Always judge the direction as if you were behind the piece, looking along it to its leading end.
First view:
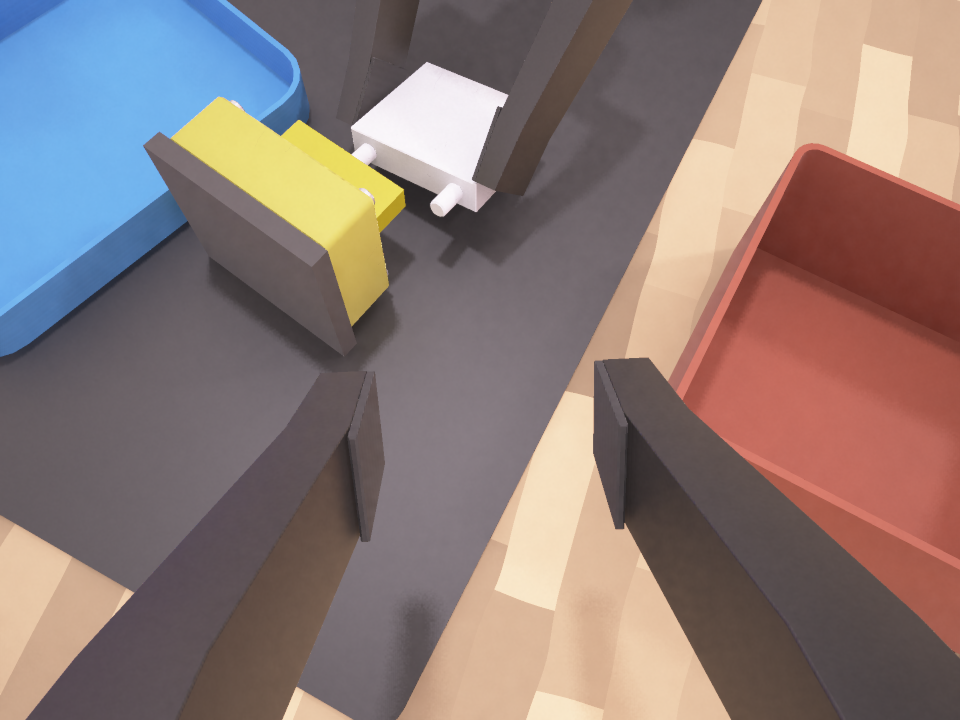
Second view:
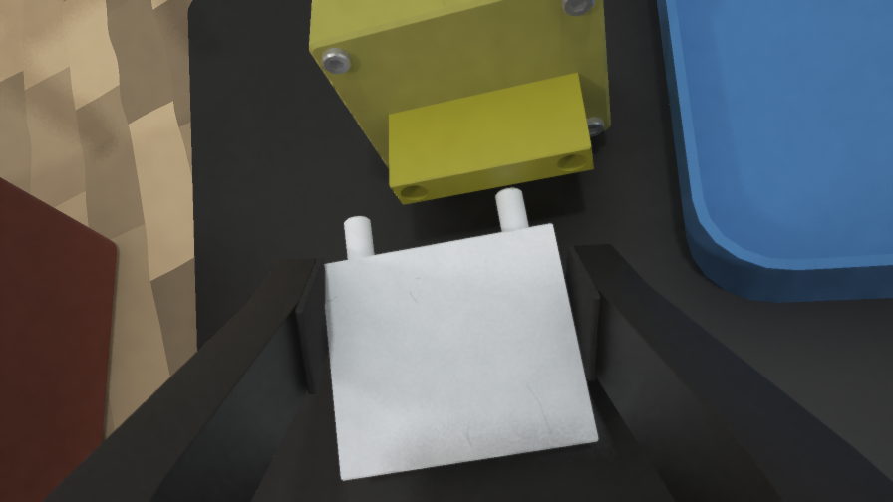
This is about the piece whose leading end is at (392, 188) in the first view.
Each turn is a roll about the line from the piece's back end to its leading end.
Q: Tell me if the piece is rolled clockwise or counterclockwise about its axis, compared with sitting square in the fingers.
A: Counterclockwise
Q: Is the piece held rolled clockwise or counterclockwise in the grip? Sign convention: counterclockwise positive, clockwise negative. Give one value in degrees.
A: 6
